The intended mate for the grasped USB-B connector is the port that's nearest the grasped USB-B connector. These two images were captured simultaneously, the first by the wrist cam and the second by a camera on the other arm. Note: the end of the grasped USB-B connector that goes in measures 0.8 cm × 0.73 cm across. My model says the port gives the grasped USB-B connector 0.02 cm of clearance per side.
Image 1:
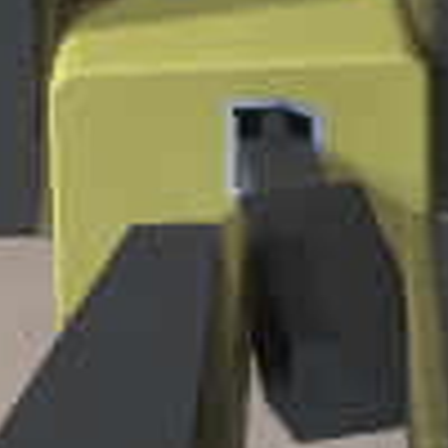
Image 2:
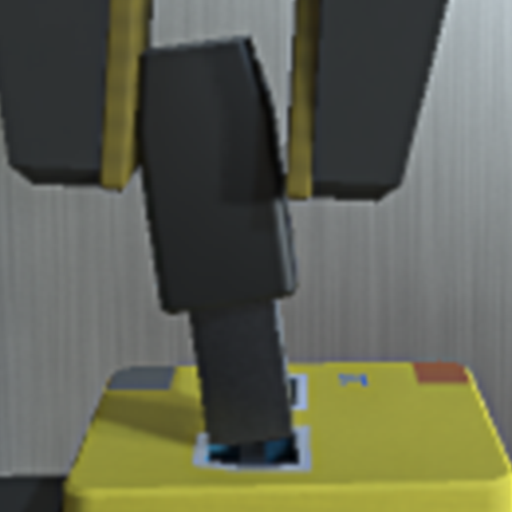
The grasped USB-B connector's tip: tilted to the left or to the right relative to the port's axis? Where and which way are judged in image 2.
Right
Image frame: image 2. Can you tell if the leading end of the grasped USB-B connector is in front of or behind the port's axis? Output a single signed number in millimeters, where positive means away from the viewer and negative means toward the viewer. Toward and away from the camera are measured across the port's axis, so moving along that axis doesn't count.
+2.2
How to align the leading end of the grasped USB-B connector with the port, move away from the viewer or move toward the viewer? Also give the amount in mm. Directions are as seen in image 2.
Toward, 2.2 mm
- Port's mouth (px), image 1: x=274, y=146
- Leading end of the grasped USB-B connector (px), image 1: x=276, y=172
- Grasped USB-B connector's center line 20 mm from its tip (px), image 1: x=316, y=288
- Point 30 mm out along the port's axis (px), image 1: x=288, y=333
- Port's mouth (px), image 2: x=252, y=448
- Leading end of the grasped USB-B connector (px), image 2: x=251, y=429
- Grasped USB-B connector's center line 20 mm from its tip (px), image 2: x=218, y=199
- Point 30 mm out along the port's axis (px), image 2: x=249, y=93
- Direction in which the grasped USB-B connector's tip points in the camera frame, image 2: [0.14, 0.99, 0.04]
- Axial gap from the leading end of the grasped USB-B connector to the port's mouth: 0.9 mm
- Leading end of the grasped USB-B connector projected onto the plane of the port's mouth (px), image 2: x=252, y=439
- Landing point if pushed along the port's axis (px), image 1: x=276, y=167
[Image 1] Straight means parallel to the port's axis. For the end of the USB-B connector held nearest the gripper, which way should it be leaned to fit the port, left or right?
left
